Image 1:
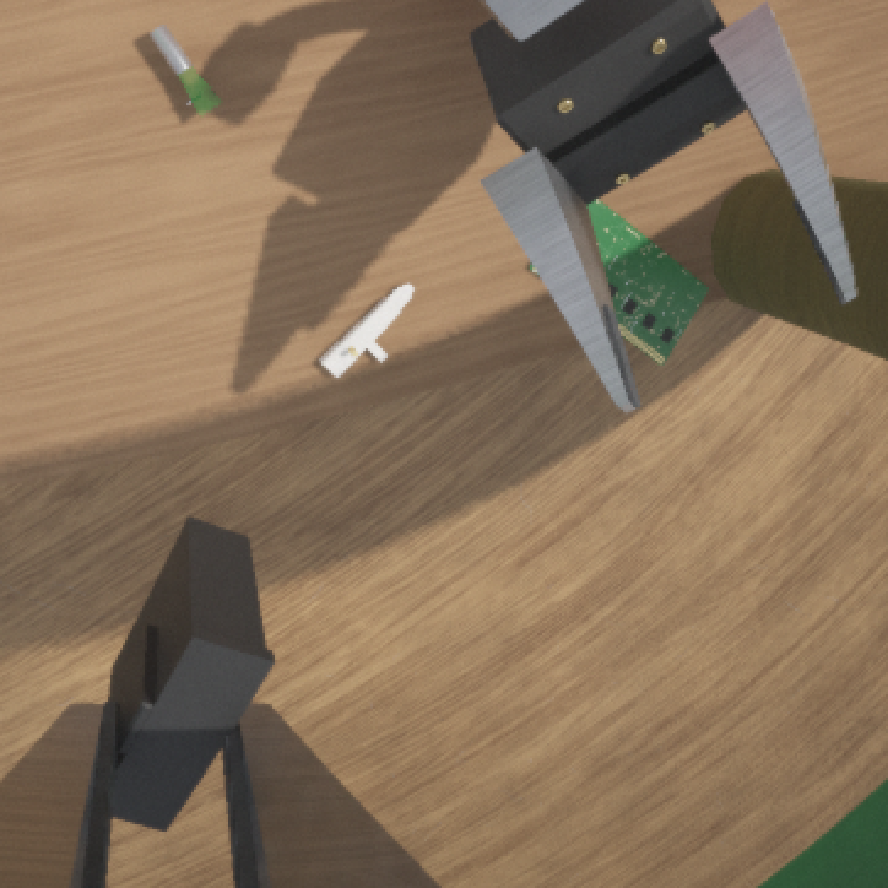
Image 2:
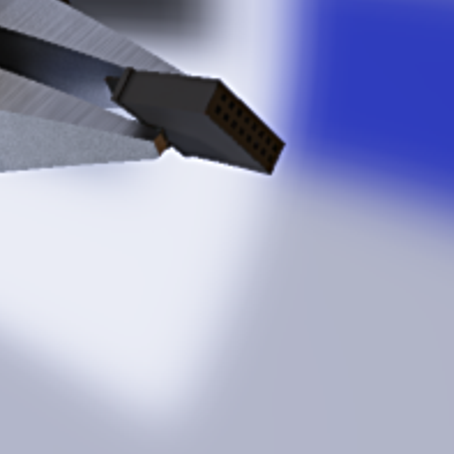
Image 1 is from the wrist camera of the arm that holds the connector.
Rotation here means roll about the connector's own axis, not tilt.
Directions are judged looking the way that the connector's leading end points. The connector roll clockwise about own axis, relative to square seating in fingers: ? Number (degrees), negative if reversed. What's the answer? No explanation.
23
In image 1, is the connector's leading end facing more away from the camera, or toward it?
Away
